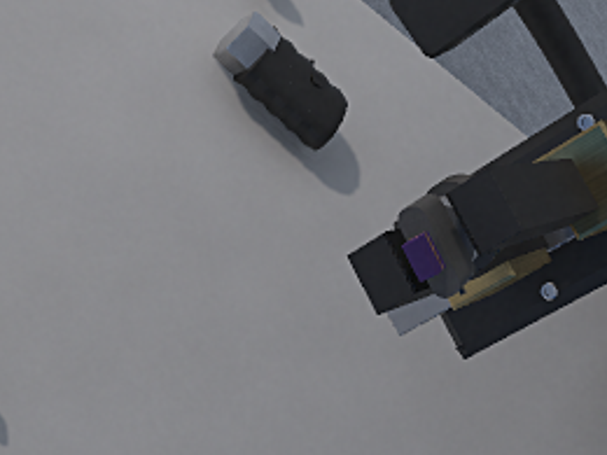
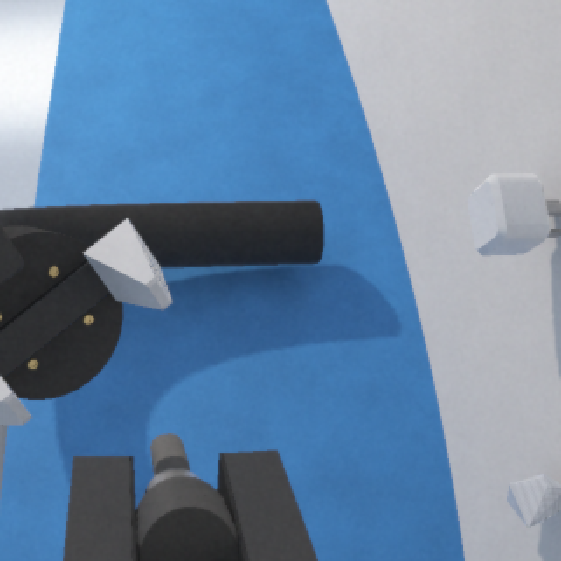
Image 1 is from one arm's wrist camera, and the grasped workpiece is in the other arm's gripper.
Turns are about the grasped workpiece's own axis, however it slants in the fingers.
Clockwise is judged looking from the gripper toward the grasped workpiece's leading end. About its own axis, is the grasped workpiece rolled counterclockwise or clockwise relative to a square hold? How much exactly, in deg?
Counterclockwise, 6°
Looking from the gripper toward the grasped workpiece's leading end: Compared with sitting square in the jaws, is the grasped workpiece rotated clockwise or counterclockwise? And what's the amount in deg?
Counterclockwise, 6°
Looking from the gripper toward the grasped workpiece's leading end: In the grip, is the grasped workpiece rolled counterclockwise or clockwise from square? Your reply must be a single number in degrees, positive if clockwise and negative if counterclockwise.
-6
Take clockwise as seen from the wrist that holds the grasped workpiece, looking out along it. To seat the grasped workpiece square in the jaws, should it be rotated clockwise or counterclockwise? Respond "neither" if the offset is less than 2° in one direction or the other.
Clockwise
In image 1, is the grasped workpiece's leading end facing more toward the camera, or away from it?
Toward
